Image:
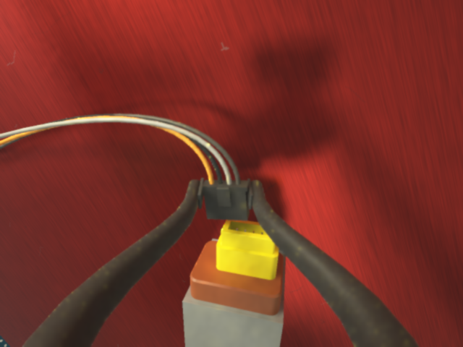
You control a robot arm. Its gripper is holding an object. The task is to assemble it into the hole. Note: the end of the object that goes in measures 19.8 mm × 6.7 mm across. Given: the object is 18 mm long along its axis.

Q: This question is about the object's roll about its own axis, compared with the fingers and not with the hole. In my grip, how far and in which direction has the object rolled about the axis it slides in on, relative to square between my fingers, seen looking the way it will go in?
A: 13° clockwise
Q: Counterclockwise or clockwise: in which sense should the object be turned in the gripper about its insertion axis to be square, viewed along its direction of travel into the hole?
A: Counterclockwise
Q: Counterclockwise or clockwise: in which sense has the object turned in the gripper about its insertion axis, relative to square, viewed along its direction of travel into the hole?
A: Clockwise
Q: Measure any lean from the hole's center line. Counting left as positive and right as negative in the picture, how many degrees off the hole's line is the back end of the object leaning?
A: 6°
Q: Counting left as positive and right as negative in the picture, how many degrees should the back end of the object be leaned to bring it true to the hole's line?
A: -6°
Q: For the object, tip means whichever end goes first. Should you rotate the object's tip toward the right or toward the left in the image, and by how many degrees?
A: Toward the left, 6°
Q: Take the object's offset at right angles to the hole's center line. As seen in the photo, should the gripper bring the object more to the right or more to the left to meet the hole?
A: It should bring it more to the right.
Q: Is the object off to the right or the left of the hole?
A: It's off to the left.
